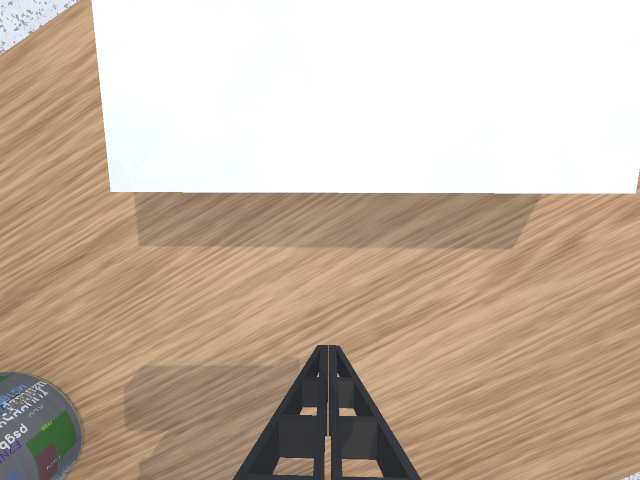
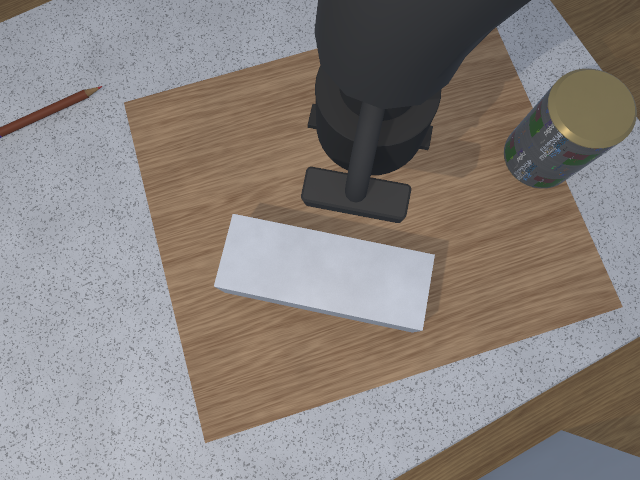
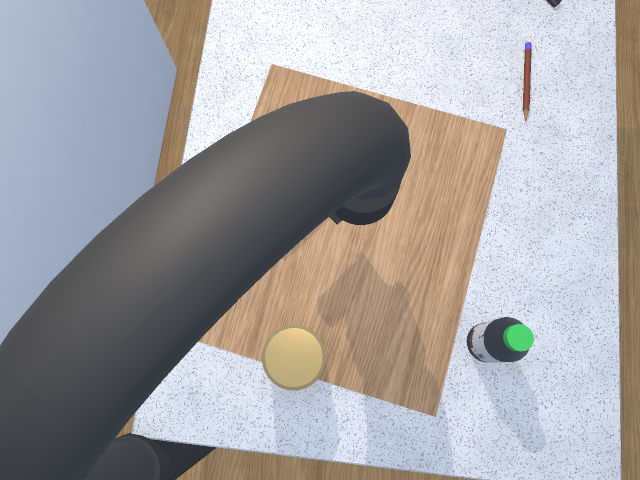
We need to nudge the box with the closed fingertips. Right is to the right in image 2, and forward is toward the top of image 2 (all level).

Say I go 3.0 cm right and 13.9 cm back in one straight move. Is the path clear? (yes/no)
yes
